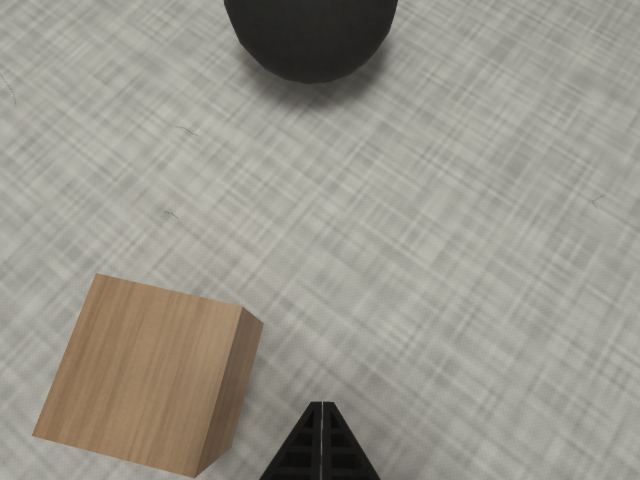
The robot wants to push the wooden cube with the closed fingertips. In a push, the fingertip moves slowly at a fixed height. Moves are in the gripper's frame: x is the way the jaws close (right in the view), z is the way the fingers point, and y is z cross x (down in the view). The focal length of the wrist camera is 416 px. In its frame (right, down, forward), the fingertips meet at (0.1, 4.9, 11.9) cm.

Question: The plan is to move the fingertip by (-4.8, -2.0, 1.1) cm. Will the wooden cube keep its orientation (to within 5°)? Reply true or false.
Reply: false

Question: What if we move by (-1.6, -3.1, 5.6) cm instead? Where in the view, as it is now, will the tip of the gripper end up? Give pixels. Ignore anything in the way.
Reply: (284, 258)

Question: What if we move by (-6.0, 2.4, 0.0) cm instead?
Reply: (119, 478)
